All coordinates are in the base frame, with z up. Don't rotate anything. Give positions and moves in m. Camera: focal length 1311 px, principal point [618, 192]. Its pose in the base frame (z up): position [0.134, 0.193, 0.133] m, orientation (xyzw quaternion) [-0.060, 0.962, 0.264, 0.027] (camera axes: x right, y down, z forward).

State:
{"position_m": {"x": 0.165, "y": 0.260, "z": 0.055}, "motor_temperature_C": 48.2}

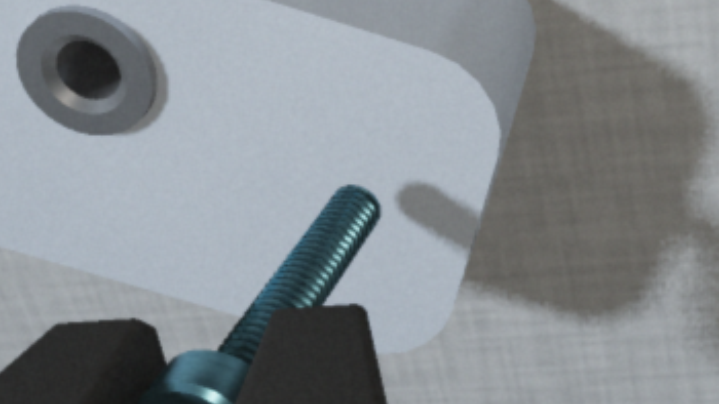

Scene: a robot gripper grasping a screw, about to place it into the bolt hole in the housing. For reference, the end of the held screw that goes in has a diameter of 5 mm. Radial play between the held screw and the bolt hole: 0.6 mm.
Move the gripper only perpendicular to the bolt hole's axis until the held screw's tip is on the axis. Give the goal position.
{"x": 0.192, "y": 0.252, "z": 0.055}
